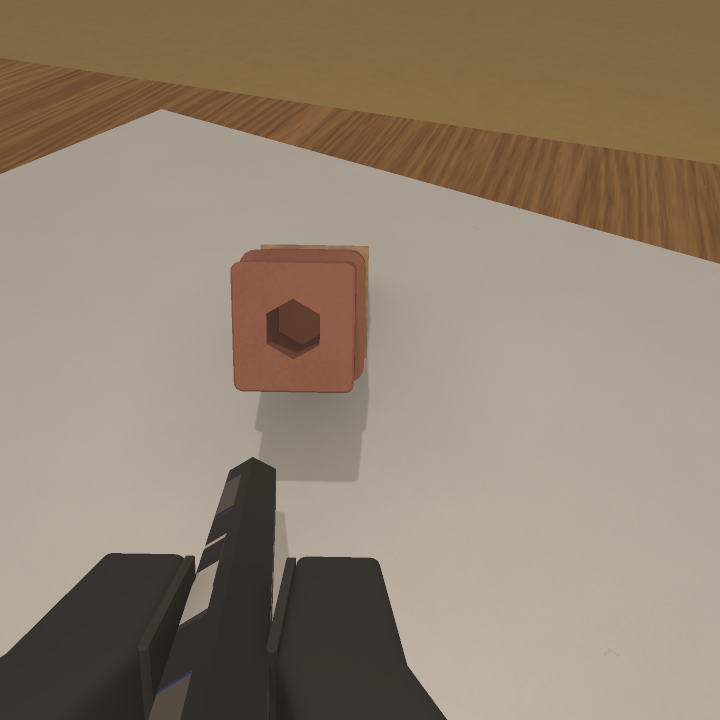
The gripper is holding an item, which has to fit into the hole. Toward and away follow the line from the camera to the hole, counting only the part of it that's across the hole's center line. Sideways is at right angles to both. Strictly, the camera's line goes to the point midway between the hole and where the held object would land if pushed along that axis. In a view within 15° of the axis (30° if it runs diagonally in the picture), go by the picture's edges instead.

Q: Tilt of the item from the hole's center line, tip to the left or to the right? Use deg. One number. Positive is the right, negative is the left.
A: -3.9
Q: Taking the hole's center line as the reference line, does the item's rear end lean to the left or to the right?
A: right
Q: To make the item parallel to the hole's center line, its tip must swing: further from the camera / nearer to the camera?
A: nearer
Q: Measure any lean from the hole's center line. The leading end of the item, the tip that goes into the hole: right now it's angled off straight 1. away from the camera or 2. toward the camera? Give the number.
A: 1
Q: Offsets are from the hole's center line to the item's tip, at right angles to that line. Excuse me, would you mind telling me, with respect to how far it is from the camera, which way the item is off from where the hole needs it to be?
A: Too far from the camera
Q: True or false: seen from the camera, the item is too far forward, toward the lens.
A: False
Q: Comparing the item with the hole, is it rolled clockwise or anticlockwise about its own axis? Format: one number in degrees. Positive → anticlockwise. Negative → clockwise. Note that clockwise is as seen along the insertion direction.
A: 0.0
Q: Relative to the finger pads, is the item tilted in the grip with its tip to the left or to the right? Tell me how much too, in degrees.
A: left, 8.0°
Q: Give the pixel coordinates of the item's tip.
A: (253, 482)
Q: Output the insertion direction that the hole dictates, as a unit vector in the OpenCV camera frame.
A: [0.00, -0.21, 0.98]
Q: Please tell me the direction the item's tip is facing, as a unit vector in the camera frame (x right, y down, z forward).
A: [-0.14, -0.09, 0.99]
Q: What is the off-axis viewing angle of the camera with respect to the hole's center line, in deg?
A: 11.2°
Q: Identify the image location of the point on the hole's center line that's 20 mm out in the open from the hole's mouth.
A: (276, 349)
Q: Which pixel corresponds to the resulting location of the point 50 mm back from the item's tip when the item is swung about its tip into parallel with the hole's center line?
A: (161, 683)
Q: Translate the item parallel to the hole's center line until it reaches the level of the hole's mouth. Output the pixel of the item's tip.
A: (254, 480)
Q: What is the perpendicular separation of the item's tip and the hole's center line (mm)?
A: 31 mm
